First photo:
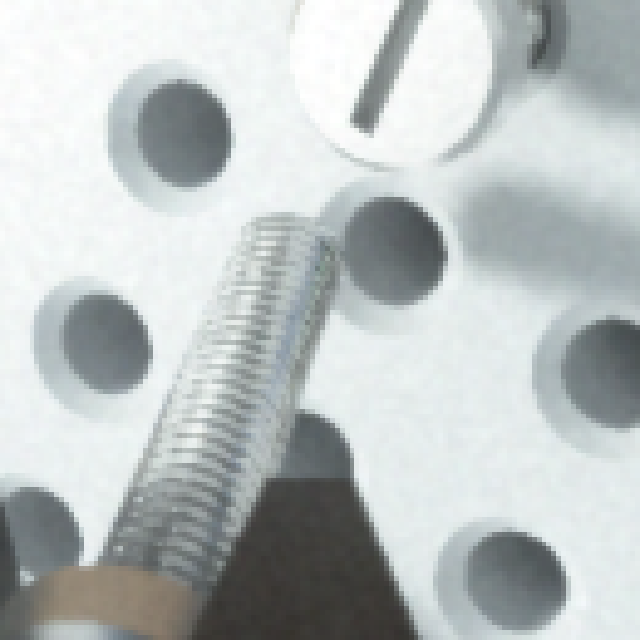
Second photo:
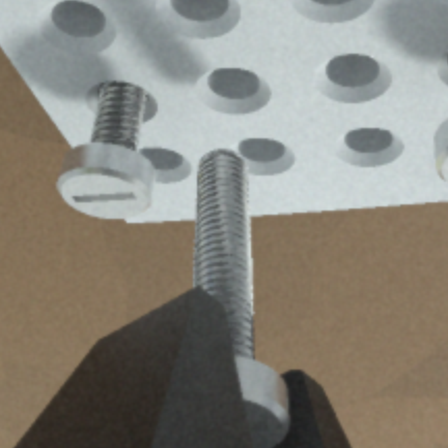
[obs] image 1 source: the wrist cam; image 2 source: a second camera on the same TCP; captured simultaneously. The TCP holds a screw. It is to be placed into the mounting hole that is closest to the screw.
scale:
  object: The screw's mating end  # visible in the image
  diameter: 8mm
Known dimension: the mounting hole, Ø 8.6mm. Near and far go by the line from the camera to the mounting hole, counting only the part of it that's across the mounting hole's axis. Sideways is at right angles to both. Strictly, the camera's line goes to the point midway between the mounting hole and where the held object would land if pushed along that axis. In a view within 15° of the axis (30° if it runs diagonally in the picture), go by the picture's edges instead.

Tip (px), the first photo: [288, 258]
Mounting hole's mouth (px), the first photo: [384, 257]
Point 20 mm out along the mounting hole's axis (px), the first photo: [270, 325]
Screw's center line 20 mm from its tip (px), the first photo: [226, 421]
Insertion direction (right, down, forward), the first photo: [0.21, -0.24, 0.95]
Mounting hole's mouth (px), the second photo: [233, 91]
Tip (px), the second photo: [222, 167]
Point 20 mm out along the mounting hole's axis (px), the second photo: [222, 198]
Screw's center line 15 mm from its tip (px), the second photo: [222, 232]
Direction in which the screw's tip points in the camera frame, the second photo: [0.01, -0.56, 0.83]
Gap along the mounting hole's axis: 12.5 mm
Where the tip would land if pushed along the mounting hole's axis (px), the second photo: [229, 103]
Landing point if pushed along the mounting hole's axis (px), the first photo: [358, 221]
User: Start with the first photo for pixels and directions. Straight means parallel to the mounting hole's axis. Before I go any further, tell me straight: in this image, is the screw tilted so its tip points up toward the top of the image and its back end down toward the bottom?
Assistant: Yes
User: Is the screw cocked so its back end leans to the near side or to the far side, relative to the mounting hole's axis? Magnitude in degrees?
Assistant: Near side, 2 degrees
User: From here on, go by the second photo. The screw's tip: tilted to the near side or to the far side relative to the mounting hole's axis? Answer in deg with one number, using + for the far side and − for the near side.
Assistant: +20
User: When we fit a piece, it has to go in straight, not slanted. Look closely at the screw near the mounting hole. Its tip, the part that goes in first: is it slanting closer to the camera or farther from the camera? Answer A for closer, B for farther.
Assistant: B
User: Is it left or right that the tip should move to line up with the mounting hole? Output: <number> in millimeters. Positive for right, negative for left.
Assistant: +0.5
